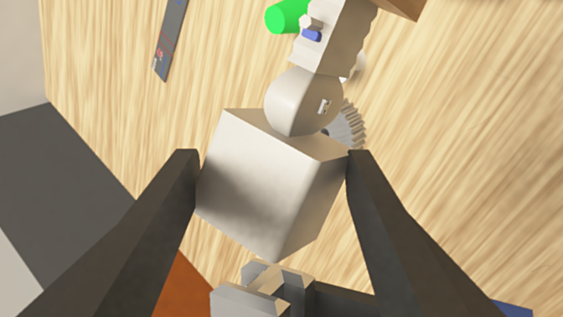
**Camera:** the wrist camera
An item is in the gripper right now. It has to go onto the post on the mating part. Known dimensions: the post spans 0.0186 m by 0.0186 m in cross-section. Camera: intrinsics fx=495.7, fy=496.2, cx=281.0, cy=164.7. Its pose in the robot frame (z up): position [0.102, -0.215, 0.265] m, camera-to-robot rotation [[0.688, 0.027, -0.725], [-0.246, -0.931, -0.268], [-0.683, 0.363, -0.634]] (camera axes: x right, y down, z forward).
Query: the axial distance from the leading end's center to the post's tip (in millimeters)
12.8
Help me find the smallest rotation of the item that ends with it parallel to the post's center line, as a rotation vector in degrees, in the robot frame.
[16, -1, 15]
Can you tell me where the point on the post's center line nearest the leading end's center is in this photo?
(263, 229)
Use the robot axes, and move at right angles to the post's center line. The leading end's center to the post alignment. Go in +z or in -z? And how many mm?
0.7 mm +z
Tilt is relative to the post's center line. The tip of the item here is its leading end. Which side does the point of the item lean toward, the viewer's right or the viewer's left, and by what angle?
The viewer's left, 21.8°
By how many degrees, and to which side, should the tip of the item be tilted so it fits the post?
21.8° to the right
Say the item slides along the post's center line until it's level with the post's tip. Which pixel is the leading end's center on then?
(255, 271)
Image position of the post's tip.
(264, 277)
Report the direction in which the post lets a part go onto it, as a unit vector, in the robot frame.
[-0.21, -0.97, 0.14]
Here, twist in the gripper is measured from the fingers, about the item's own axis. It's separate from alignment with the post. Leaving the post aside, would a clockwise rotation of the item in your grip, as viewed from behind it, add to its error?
Yes
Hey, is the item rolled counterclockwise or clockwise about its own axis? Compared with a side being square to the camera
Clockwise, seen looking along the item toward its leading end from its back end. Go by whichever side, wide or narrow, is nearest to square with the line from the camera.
clockwise
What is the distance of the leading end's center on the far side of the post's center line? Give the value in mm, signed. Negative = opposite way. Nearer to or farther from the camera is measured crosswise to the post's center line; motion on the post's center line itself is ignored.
3.1
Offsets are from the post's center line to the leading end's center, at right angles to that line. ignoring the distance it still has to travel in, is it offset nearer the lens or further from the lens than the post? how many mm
further from the lens, 3.1 mm
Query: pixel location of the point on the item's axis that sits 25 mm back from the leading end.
(294, 129)
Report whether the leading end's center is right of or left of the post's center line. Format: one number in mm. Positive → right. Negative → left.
-2.0
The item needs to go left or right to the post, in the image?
Right
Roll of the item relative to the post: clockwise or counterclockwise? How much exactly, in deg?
0.9° counterclockwise
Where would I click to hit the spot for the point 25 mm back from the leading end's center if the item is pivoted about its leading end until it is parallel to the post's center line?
(253, 121)
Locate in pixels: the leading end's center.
(254, 223)
